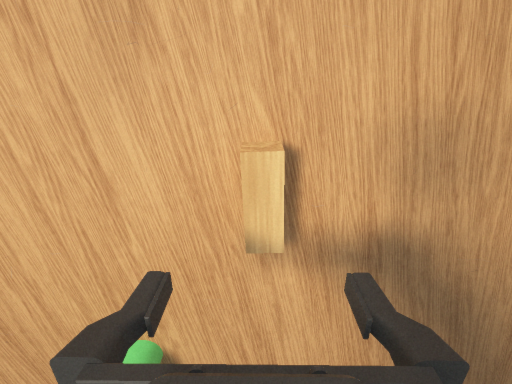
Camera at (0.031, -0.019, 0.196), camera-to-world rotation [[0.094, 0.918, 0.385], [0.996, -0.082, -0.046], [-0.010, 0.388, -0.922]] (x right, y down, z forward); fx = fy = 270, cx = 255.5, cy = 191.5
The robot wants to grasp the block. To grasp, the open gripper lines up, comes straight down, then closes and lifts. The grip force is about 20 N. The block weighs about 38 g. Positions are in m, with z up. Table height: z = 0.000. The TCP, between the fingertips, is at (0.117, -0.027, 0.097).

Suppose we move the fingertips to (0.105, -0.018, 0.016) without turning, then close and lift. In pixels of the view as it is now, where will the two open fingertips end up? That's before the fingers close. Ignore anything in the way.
(214, 188) and (325, 188)

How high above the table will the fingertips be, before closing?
0.016 m

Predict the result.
It's held firmly, and lifts cleanly.

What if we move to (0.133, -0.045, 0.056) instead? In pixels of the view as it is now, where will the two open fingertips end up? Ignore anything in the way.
(168, 257) and (295, 258)

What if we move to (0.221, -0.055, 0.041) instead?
(186, 335) and (285, 336)

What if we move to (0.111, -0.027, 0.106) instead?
(162, 283) and (352, 285)

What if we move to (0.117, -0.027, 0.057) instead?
(191, 235) and (325, 235)
